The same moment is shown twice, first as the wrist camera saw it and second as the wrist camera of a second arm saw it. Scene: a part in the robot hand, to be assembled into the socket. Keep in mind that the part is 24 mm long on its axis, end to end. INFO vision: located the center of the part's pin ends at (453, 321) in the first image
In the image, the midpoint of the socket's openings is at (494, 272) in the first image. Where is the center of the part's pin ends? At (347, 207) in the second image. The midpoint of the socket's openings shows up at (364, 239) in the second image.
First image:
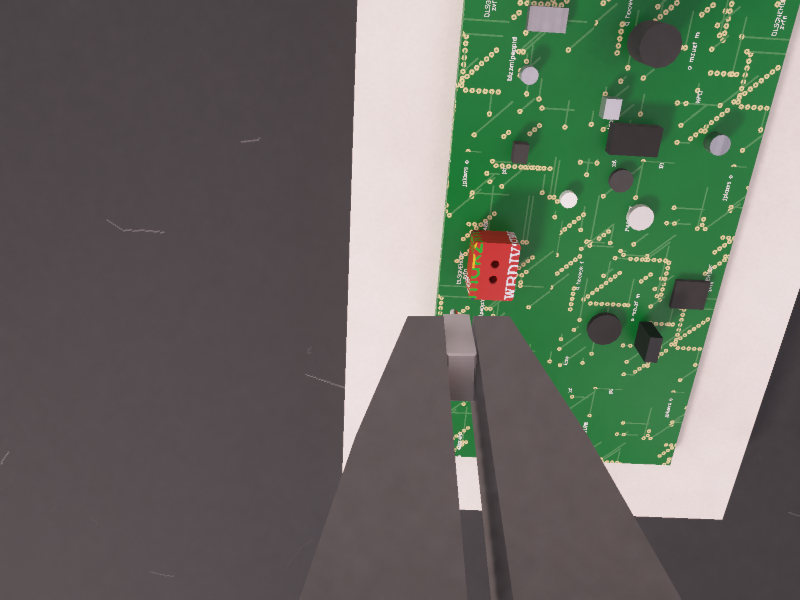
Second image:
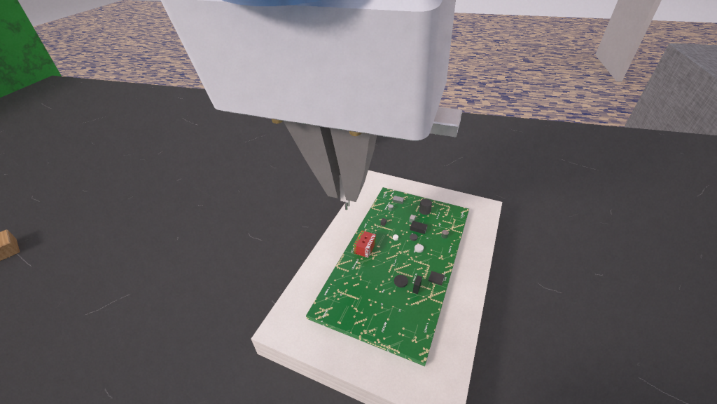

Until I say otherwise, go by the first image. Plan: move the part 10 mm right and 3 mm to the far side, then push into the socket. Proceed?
No. Tilt the part's back end 6° to the far side, pivoting on its tip. Turn it 4° clockwise, as seen from its back end. Then make that move, and slide it straight in.
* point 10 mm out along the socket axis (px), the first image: (501, 292)
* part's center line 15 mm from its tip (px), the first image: (457, 355)
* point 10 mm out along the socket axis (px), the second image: (364, 227)
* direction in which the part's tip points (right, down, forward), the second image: [0.01, 0.82, 0.57]
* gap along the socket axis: 23 mm
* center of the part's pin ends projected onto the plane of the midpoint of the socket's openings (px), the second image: (348, 235)
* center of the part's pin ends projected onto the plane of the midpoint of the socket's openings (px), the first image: (444, 271)
